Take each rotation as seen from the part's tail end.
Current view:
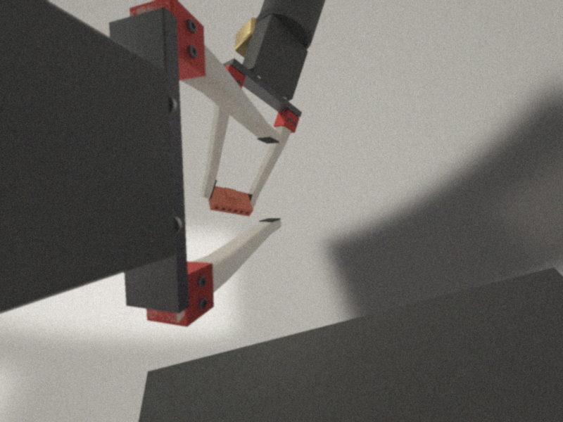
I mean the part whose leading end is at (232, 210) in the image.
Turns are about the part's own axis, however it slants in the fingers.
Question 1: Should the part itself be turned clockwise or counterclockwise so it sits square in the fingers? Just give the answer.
counterclockwise
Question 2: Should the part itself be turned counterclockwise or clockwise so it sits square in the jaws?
counterclockwise
